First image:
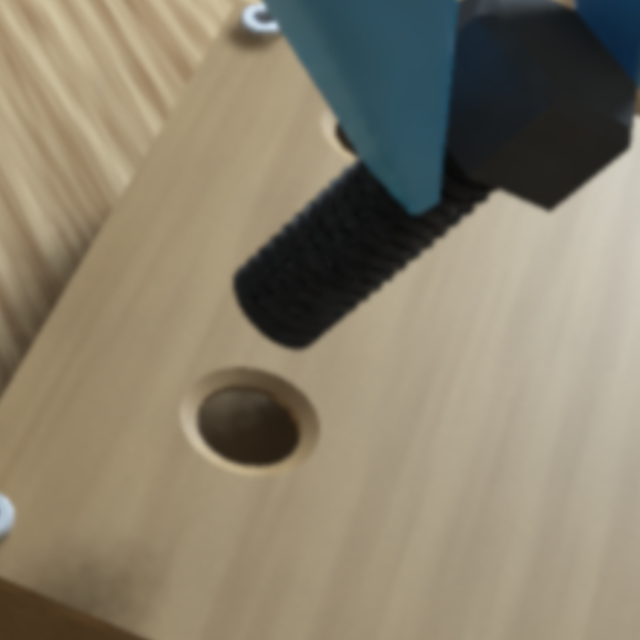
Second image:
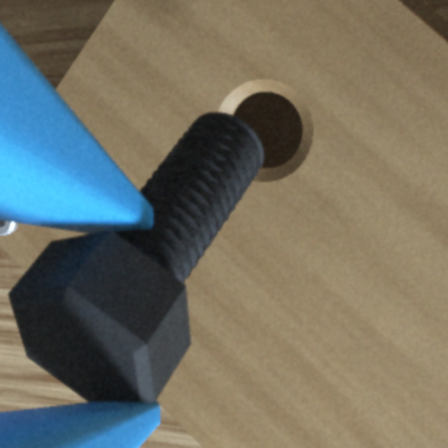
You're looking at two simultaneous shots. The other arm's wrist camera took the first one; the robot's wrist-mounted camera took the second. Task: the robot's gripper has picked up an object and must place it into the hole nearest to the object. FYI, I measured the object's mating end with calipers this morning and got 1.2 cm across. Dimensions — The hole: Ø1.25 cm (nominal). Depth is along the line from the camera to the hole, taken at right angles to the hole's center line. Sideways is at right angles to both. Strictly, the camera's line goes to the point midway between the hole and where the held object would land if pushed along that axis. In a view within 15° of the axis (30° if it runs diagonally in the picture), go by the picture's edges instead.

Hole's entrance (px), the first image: (250, 419)
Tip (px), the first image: (272, 308)
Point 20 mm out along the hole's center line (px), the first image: (282, 306)
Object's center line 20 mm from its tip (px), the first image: (400, 196)
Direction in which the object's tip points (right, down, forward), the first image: [-0.50, 0.56, 0.66]
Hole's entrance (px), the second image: (262, 131)
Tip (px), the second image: (227, 144)
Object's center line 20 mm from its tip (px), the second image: (162, 234)
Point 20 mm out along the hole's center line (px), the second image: (220, 150)
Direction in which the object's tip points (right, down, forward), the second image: [0.49, -0.68, 0.54]
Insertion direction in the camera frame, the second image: [0.45, -0.29, 0.84]
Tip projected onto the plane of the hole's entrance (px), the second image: (267, 127)
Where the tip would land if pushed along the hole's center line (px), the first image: (242, 416)

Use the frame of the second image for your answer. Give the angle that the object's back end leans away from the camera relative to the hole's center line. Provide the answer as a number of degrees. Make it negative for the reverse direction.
19

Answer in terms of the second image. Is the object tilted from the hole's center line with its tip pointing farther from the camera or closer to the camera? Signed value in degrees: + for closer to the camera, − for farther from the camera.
19

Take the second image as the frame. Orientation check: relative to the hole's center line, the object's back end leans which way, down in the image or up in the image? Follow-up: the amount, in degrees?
22° down

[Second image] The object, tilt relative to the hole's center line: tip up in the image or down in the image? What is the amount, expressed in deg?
22° up

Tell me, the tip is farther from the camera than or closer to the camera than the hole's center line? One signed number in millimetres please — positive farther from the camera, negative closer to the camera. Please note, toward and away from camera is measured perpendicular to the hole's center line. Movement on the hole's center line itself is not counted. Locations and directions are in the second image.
-0.9

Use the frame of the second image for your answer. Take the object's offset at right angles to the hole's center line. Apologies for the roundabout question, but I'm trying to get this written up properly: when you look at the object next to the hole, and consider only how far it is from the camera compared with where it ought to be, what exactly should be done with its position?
Move it farther from the camera

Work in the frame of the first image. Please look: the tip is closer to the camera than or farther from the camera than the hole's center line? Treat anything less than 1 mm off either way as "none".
none
